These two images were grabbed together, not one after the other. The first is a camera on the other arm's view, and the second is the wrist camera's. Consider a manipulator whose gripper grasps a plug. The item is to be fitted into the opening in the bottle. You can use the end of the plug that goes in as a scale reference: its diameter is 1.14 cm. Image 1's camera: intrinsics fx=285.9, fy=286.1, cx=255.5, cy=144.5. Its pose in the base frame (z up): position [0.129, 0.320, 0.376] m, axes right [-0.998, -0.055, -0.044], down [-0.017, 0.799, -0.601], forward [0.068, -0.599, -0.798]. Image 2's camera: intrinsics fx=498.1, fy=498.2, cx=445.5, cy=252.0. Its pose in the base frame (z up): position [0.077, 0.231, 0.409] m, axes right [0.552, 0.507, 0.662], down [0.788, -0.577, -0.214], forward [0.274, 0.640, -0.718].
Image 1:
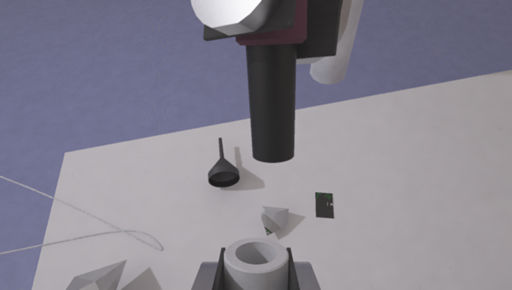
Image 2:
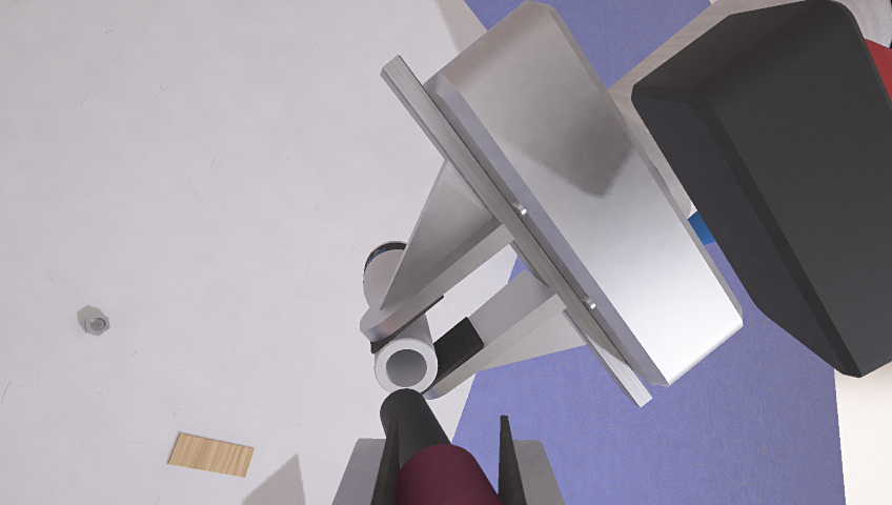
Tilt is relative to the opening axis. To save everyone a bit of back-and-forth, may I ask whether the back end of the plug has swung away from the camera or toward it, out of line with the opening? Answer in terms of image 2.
Toward

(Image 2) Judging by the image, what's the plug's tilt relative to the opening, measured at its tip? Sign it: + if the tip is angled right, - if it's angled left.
-10°

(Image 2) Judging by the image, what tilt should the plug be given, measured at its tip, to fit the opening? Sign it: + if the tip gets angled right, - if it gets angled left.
10°

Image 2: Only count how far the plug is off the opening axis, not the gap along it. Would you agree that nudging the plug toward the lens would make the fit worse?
Yes

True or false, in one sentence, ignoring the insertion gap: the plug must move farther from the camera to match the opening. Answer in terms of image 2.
True, it must move farther from the camera.
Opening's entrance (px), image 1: (256, 252)
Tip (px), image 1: (273, 154)
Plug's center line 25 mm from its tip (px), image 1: (271, 53)
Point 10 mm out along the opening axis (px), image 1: (256, 218)
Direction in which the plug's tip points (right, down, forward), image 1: [0.04, 0.94, 0.33]
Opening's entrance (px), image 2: (406, 368)
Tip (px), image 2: (403, 411)
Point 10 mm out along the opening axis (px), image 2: (408, 386)
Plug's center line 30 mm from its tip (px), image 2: (441, 495)
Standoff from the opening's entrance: 27.6 mm
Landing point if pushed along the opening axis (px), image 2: (398, 356)
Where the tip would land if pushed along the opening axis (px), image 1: (271, 254)
